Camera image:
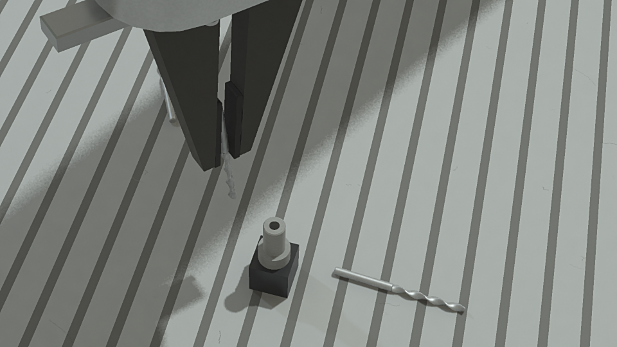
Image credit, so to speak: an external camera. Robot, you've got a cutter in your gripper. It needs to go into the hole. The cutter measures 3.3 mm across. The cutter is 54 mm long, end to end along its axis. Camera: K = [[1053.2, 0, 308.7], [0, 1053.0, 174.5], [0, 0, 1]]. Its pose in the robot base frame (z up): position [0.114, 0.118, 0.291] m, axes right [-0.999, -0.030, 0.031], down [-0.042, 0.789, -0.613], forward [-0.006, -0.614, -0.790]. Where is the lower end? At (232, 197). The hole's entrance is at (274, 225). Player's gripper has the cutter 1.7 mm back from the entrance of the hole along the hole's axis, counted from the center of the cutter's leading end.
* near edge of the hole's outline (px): (274, 229)
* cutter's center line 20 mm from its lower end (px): (227, 166)
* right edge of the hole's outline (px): (279, 225)
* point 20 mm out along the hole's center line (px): (274, 193)
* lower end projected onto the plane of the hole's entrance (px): (232, 199)
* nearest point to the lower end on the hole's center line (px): (274, 222)

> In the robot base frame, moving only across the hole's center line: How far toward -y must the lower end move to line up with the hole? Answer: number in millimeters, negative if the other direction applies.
-11

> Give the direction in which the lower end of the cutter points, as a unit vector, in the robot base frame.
[-0.06, -0.04, -1.00]

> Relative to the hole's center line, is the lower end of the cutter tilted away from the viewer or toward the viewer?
away

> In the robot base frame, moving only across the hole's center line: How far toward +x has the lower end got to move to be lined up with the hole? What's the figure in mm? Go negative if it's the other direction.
-17

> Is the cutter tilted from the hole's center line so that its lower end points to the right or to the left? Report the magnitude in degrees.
3.8° right

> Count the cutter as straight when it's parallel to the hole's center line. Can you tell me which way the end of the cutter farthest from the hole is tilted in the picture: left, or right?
Left

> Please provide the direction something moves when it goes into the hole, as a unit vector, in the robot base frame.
[0.00, 0.00, -1.00]

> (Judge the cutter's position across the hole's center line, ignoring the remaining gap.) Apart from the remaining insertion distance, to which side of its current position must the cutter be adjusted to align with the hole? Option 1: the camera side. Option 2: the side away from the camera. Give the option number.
1

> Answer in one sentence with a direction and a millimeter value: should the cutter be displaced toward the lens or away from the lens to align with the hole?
It should be displaced 12 mm toward the lens.

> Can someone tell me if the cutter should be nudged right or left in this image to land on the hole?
It should be nudged right.

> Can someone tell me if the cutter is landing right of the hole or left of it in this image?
It's landing left of it.
